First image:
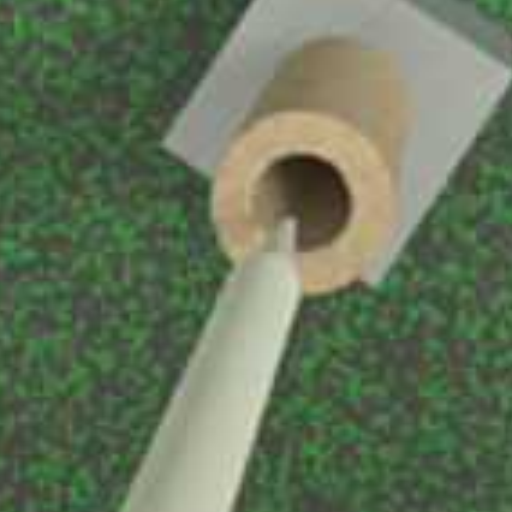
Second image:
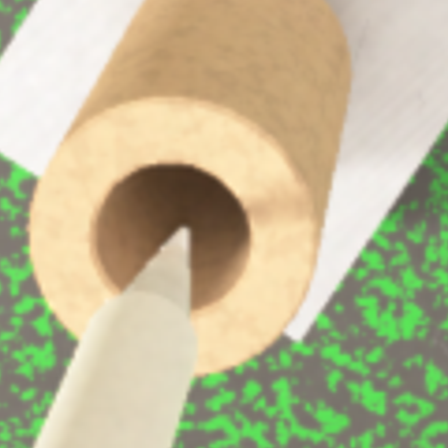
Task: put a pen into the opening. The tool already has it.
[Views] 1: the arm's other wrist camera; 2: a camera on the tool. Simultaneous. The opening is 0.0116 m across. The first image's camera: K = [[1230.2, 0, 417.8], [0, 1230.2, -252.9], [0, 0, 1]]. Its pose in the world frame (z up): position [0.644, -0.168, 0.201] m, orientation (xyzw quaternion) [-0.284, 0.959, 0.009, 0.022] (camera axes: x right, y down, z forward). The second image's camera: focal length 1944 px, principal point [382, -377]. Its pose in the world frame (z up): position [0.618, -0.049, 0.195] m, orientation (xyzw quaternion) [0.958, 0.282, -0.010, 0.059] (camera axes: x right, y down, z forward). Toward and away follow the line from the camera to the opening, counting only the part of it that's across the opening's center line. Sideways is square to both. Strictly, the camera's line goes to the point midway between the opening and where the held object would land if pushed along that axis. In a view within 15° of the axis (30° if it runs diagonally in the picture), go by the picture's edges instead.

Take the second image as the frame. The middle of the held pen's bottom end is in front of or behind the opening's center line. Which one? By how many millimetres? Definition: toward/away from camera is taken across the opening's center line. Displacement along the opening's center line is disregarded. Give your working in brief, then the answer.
The second image: leading end at [183, 232], opening at [172, 240]
The first image: leading end at [289, 220], opening at [301, 204]
Let g be the gap along the axis, d the offset away from the second image's camera, and s the offset to the right in the second image
s ≈ 0.6 mm
In the second image it looks -0.7 mm out along the axis: 0.43 g + 0.9 d = -0.7
In the first image it looks 2.1 mm out along the axis: 0.38 g - 0.93 d + 0.01 s = 2.1
Solving: g = 1.7 mm, d = -1.6 mm
Answer: in front, 1.6 mm

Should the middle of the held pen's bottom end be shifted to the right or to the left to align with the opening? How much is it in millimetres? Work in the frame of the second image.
left, 0.6 mm
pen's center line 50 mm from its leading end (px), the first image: [186, 486]
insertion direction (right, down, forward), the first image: [0.05, -0.01, 1.00]
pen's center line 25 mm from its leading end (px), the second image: [118, 408]
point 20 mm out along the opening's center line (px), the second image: [121, 375]
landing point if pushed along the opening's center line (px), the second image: [186, 223]
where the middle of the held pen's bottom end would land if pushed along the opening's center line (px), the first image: [292, 215]
